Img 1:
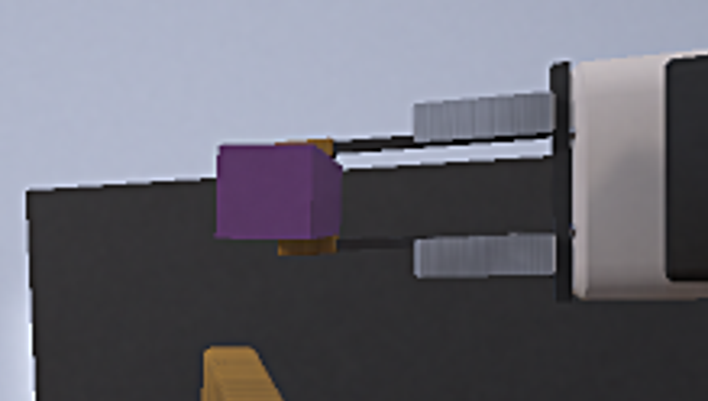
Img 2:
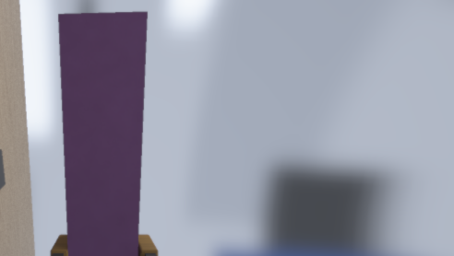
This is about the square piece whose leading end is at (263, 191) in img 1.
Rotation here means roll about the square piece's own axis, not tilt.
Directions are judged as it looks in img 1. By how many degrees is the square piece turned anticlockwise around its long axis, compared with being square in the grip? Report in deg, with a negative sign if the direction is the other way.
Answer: -3.4
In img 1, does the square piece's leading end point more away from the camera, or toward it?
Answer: toward
